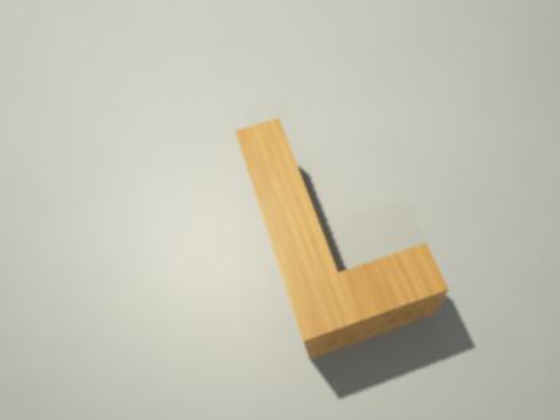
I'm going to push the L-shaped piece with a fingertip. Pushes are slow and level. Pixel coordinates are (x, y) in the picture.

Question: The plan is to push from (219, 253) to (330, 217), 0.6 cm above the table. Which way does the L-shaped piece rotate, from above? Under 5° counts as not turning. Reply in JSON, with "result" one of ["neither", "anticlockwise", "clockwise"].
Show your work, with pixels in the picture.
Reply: In the picture, it goes mostly right.
The center of mass is at (318, 248). Projected to the push's height, it's at (319, 256).
The push's line passes above the center of mass.
Pushing right, above the center of mass, turns it clockwise.
Answer: {"result": "clockwise"}
